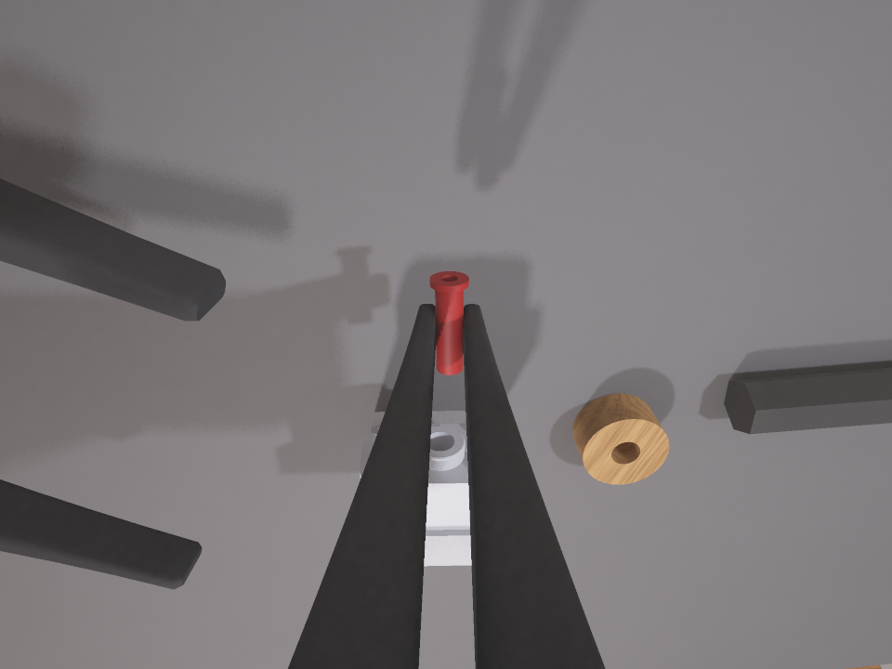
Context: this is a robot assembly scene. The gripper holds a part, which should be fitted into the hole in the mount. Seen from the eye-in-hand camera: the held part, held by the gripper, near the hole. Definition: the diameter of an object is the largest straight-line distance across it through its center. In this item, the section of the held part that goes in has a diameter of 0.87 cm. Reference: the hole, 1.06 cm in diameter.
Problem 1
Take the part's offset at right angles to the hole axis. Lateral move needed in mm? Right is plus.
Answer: -3.4 mm

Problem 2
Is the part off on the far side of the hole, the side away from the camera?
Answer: No

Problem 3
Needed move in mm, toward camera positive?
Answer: -2.1 mm

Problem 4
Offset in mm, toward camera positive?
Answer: 2.1 mm
